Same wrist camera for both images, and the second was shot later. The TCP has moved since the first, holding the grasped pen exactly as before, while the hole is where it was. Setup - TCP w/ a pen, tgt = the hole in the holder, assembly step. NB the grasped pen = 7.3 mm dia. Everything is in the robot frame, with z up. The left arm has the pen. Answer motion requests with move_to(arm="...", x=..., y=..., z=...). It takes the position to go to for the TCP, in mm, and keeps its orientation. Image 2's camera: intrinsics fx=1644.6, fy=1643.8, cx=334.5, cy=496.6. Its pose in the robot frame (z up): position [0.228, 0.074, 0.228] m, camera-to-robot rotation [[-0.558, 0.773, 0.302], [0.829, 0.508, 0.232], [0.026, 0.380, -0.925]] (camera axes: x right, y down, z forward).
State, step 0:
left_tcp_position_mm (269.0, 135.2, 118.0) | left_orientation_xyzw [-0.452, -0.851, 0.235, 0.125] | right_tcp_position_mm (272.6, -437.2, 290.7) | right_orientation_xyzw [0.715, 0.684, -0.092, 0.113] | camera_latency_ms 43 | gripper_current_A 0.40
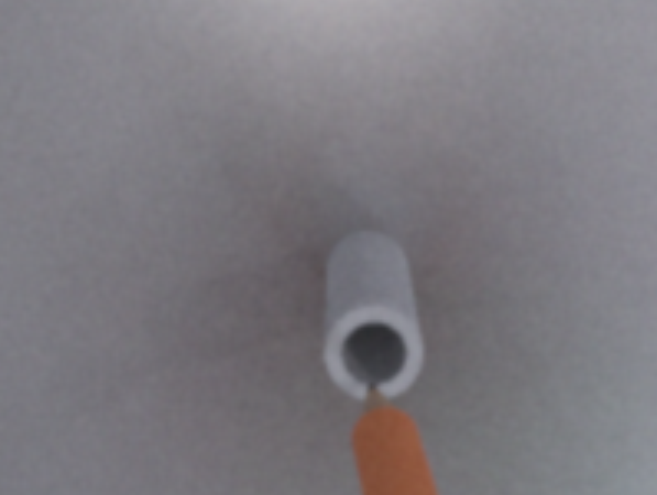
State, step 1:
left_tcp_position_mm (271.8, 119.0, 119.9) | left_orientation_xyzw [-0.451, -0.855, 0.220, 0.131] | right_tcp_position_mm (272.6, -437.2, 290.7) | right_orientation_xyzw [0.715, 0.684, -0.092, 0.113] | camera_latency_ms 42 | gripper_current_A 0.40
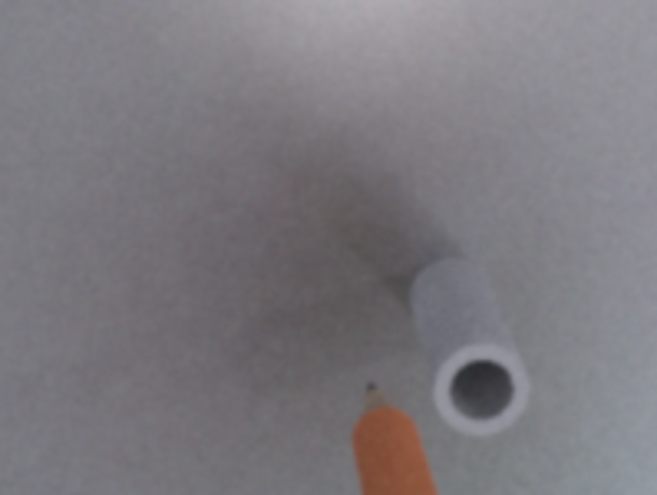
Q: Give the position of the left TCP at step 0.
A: (269.0, 135.2, 118.0)
